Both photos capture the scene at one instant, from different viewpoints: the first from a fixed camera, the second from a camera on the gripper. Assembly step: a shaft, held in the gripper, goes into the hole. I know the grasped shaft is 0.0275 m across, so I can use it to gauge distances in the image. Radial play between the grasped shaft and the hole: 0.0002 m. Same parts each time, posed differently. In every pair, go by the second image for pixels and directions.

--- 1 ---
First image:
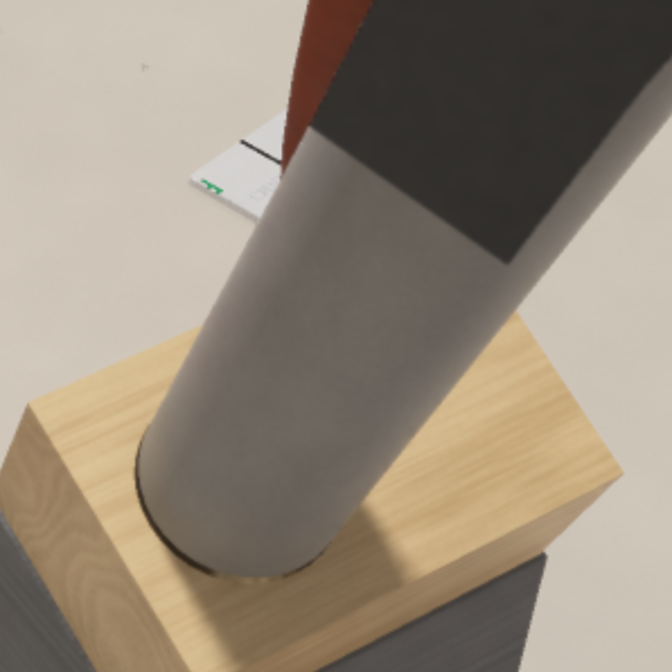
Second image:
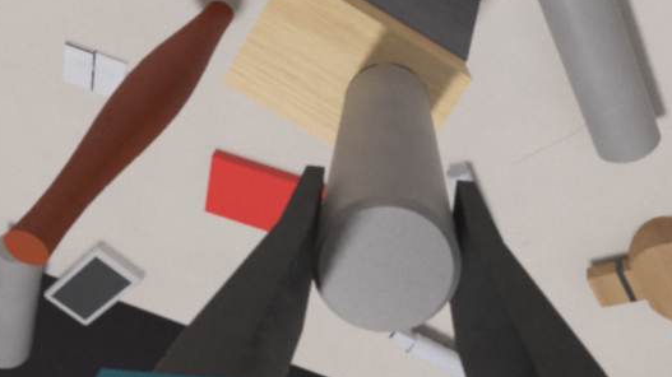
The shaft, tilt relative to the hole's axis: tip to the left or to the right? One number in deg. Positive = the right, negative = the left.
0
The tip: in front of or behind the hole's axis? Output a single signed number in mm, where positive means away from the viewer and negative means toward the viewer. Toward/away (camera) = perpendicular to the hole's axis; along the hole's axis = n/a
0.0
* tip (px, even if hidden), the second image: (386, 104)

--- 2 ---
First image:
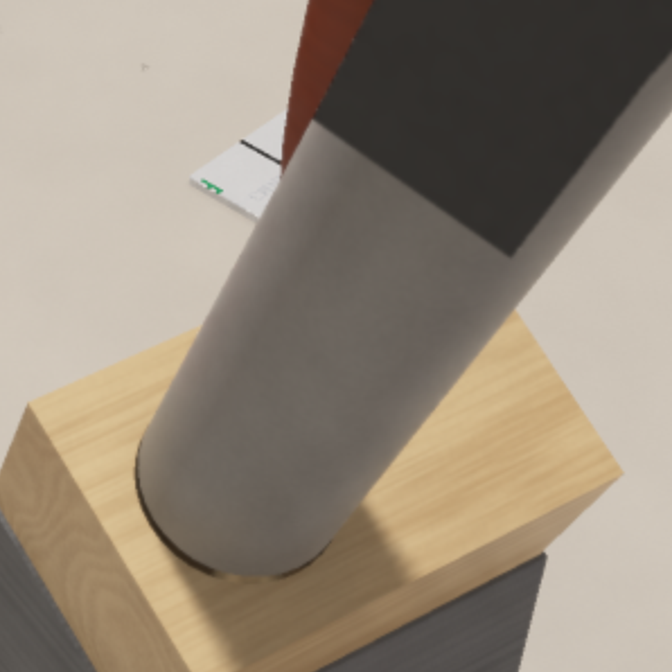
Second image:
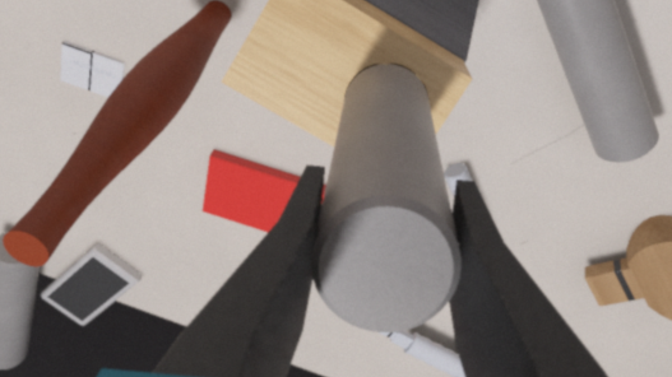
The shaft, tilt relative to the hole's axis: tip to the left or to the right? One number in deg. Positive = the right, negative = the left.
0
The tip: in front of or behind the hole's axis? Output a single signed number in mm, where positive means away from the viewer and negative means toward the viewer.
+0.1
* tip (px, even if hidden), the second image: (386, 104)

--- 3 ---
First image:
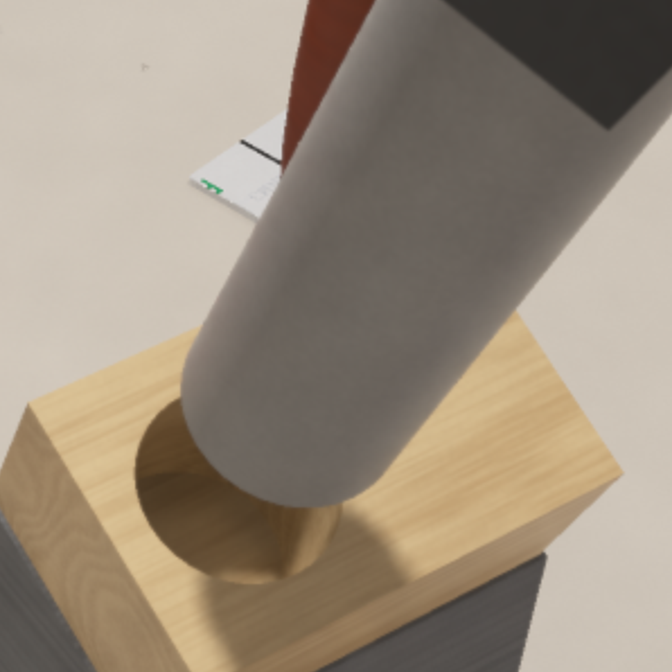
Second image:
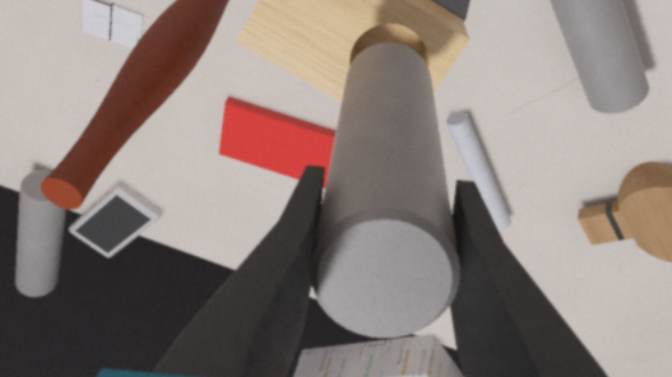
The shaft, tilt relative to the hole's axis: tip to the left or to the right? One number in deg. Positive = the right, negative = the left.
0
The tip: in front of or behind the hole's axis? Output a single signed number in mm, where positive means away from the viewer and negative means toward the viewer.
+0.1
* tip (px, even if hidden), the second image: (388, 82)

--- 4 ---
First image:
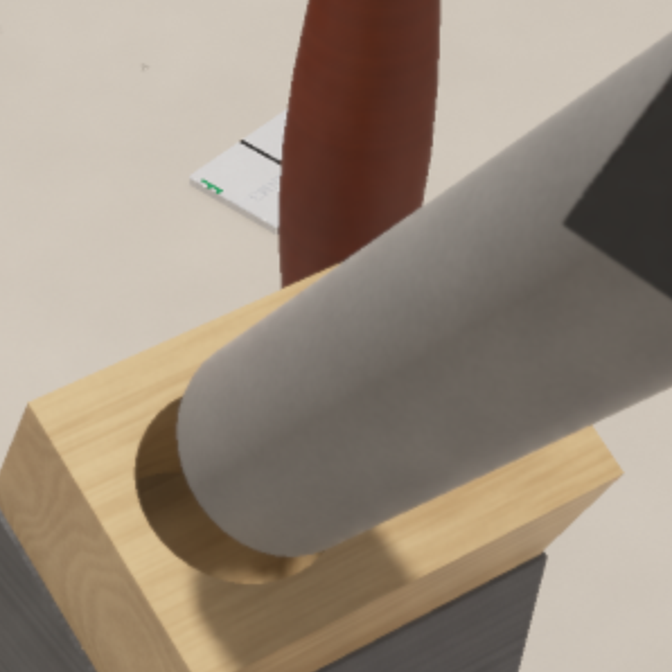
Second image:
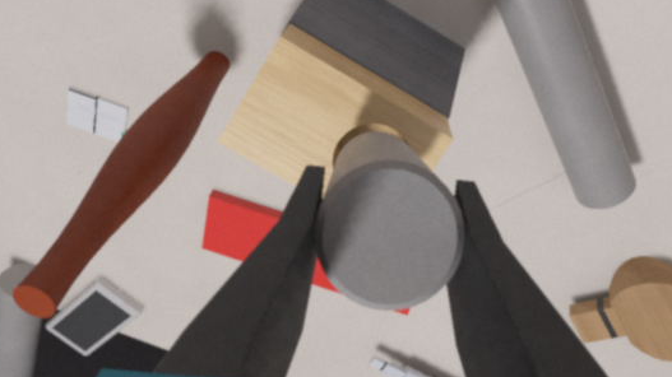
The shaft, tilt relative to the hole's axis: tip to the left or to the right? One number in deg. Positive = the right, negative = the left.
-1
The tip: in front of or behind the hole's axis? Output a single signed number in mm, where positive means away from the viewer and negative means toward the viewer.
-1.1
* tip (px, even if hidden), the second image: (376, 172)

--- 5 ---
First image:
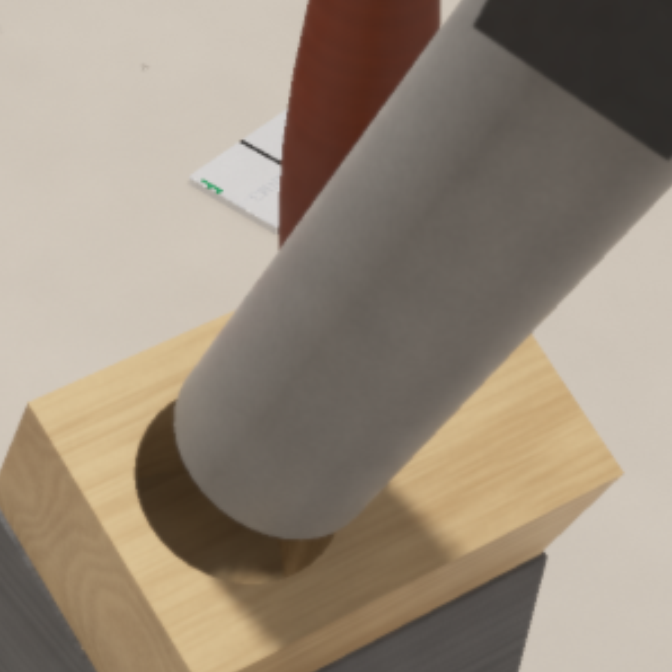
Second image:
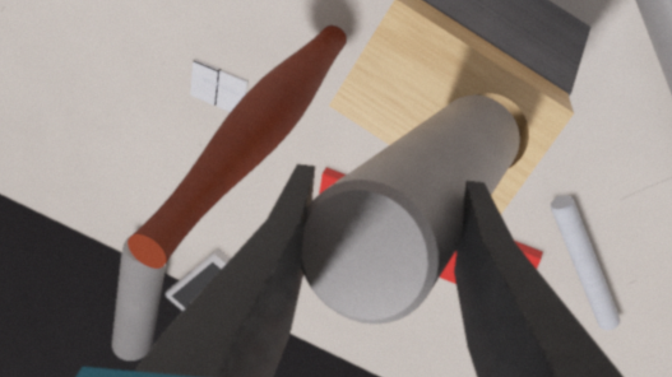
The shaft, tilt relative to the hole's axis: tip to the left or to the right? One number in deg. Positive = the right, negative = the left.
+9
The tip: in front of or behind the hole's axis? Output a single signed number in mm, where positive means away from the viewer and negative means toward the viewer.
-0.7
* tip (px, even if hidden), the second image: (477, 136)

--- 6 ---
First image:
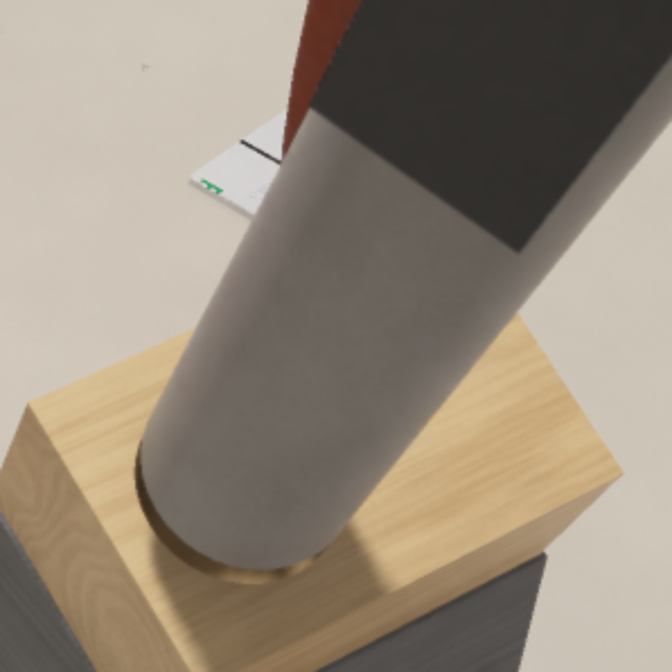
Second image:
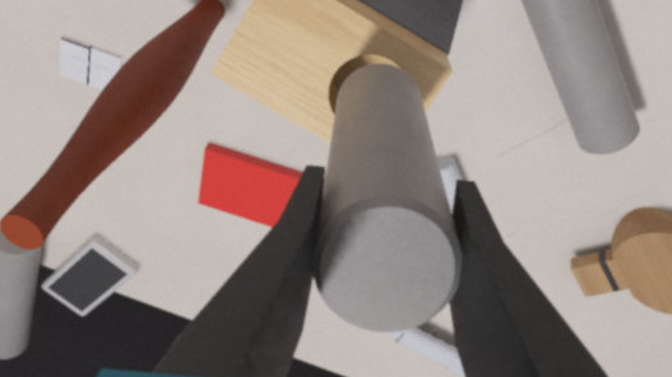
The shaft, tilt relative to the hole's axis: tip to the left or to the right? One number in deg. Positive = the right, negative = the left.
-1
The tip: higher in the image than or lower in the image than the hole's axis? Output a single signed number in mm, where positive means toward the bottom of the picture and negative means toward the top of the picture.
+0.4
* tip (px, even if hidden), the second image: (379, 103)
